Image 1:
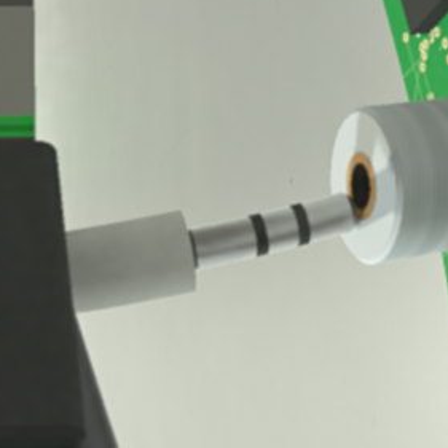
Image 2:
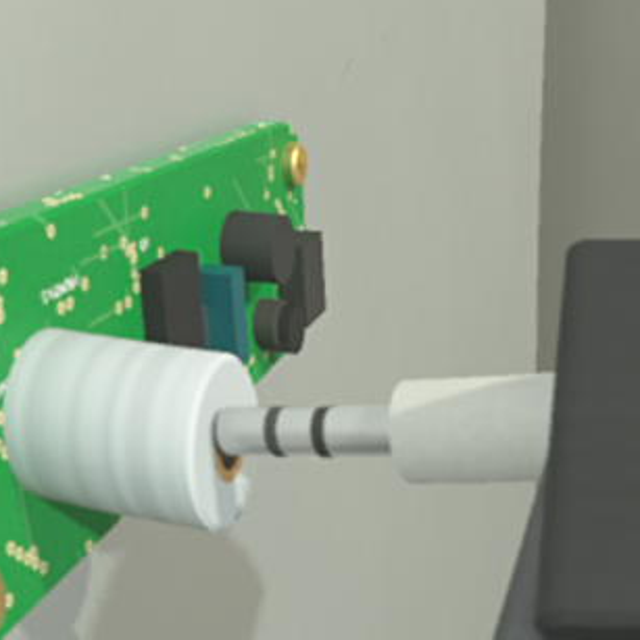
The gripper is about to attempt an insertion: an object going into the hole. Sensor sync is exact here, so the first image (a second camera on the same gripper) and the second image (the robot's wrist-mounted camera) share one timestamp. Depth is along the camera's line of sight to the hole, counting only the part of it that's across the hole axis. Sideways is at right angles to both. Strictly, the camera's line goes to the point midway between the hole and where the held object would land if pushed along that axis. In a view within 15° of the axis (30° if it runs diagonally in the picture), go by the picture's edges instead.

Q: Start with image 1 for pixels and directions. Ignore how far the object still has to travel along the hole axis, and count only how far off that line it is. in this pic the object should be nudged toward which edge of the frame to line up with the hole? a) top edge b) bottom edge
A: a

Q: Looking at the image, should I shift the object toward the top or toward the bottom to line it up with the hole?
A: Shift it toward the top of the image.

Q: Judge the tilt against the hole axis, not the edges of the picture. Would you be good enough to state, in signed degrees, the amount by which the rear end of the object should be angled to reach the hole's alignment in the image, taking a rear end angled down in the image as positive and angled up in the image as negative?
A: -8.1°

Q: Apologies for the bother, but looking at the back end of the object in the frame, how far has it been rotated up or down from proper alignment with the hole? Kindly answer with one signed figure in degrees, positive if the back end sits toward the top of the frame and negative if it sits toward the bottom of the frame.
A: -8.1°

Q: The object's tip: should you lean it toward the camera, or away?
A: away

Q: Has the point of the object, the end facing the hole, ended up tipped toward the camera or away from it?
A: Toward the camera

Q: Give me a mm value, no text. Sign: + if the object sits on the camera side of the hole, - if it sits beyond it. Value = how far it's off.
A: -1

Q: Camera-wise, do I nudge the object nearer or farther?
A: nearer

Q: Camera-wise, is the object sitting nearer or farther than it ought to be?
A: farther
